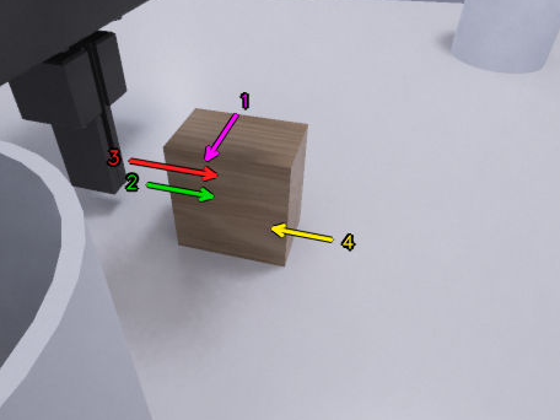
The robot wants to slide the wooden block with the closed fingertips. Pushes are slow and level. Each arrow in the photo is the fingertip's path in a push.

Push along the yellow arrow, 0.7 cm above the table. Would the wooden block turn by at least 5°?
No
